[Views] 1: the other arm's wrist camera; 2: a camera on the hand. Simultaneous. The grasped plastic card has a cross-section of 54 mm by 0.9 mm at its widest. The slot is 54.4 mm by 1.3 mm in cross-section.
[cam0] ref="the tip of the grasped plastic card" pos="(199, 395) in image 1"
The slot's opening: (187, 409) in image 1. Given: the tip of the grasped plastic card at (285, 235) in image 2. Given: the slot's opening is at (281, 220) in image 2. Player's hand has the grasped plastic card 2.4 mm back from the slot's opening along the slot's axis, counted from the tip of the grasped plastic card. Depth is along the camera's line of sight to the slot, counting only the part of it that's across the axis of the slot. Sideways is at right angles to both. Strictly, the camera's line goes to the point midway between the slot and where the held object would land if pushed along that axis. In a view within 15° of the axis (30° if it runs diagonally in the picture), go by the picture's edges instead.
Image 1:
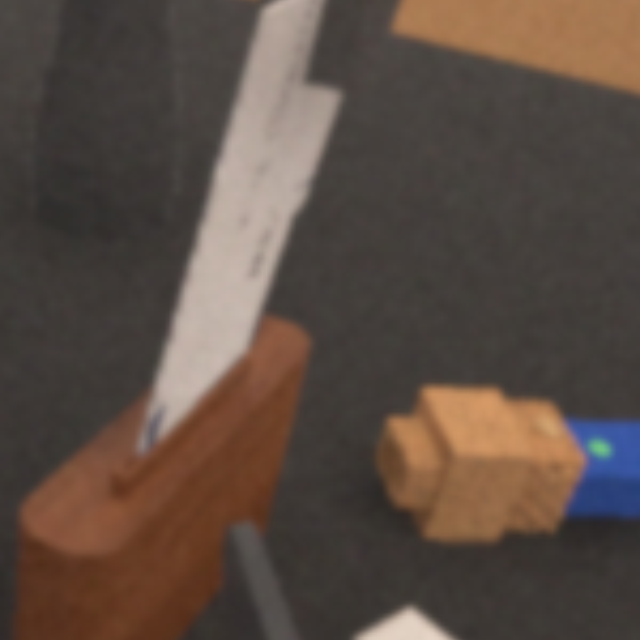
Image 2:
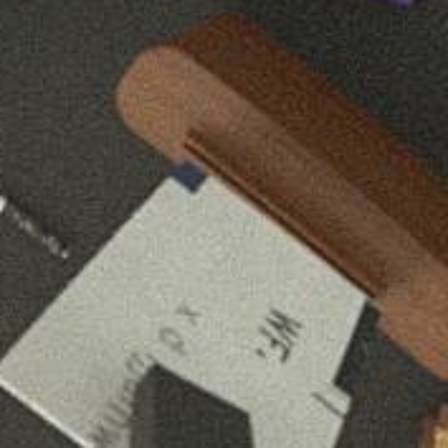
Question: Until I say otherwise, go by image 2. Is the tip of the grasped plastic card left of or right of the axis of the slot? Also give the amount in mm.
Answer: 2.4 mm right

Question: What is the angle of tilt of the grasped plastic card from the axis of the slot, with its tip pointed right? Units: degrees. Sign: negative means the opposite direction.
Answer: 1

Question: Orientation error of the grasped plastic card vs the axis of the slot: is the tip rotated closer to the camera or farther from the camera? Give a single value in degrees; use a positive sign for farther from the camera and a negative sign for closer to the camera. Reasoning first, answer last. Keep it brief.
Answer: If it were straight, the grasped plastic card would be seen about 23° from end-on
It's seen about 29° from end-on
Its tail end leans 29 - 23 = 6° farther from the camera, so its tip points closer to the camera
Answer: -6

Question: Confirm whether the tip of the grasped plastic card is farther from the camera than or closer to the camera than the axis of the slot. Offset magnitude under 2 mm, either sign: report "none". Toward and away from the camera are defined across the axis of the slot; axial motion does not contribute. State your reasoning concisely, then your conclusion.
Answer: Image 2: tip at (285, 235), slot at (281, 220)
Image 1: tip at (199, 395), slot at (187, 409)
Let g be the gap along the axis, d the offset away from image 2's camera, and s the offset to the right in image 2
s ≈ 2.4 mm
In image 2 it looks 2.2 mm out along the axis: 0.37 g + 0.93 d - 0.01 s = 2.2
In image 1 it looks 3.2 mm out along the axis: 0.82 g - 0.13 d + 0.55 s = 3.2
Solving: g = 2.5 mm, d = 1.4 mm
Answer: none
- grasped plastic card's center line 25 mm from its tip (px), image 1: (230, 297)
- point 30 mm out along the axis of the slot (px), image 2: (251, 270)
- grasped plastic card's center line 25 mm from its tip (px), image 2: (253, 288)
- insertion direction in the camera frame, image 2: [0.30, -0.52, 0.80]
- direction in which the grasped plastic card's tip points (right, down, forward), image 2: [0.36, -0.59, 0.73]
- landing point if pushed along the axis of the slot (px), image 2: (287, 231)
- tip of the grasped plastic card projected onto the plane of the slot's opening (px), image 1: (197, 405)

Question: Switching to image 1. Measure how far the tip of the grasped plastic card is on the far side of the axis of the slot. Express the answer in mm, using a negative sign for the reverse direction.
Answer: 2.0

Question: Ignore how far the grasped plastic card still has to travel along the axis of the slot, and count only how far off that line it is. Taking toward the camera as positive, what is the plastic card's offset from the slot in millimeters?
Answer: -2.0 mm
